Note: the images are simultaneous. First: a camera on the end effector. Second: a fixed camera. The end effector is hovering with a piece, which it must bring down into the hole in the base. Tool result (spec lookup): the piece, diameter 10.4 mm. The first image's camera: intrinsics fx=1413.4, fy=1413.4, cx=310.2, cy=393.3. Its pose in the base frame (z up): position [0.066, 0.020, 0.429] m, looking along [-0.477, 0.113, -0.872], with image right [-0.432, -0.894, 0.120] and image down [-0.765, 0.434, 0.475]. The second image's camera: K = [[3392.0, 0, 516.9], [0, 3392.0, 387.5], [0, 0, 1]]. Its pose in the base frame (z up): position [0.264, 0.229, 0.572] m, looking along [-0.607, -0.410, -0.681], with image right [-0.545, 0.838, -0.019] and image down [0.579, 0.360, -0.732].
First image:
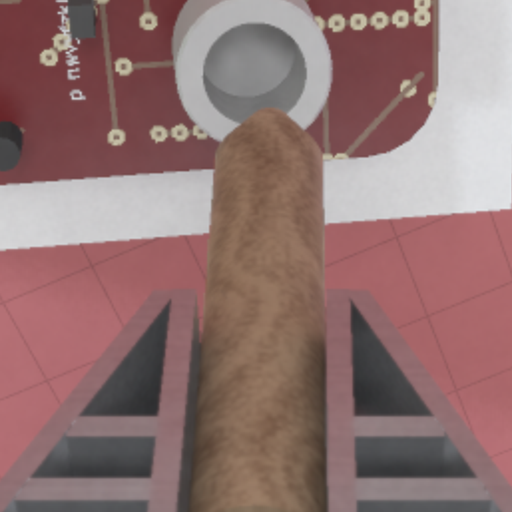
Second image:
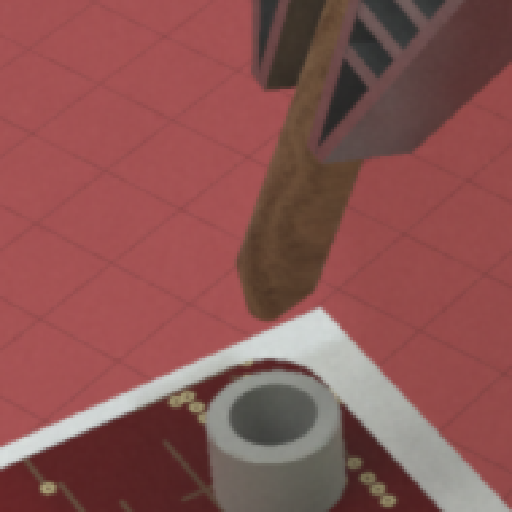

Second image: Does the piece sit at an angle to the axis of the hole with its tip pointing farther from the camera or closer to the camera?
closer

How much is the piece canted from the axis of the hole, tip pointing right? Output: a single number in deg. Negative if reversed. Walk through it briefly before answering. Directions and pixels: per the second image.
Tip at [263, 310]
20 mm back along its center line: [308, 184]
If it were straight, that would be at [251, 184]
The difference has a component of 56.8 px right
At about 8.39 px/mm, that's 56.8 / 8.39 = 6.8 mm
Its back end leans asin(6.8 / 20) = 20° that way, so its tip points left
Answer: -20

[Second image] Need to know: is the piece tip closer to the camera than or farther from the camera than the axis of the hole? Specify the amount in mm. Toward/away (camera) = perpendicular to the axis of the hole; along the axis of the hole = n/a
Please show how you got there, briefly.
The second image: tip at [263, 310], hole at [273, 414]
The first image: tip at [270, 125], hole at [254, 74]
Let g be the gap along the axis, d the offset away from the second image's camera, and s the offset to the right in the second image
s ≈ 0.0 mm
In the second image it looks 12.9 mm out along the axis: 0.73 g + 0.68 d = 12.9
In the first image it looks 0.0 mm across the axis (right is positive): 0.76 d - 0.65 s = 0.0
Solving: g = 17.7 mm, d = 0.0 mm
Answer: 0.0 mm

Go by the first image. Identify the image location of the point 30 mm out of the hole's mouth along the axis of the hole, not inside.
[283, 167]

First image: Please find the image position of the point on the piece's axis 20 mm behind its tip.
[266, 262]

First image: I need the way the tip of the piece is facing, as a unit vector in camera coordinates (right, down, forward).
[0.00, -0.73, 0.68]

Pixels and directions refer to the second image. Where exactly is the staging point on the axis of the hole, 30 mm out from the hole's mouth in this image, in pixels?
[256, 234]

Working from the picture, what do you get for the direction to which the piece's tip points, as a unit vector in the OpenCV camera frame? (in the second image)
[-0.31, 0.74, 0.60]

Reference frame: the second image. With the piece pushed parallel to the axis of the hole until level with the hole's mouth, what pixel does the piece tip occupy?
[273, 414]

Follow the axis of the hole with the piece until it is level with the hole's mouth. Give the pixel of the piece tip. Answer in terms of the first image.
[254, 74]
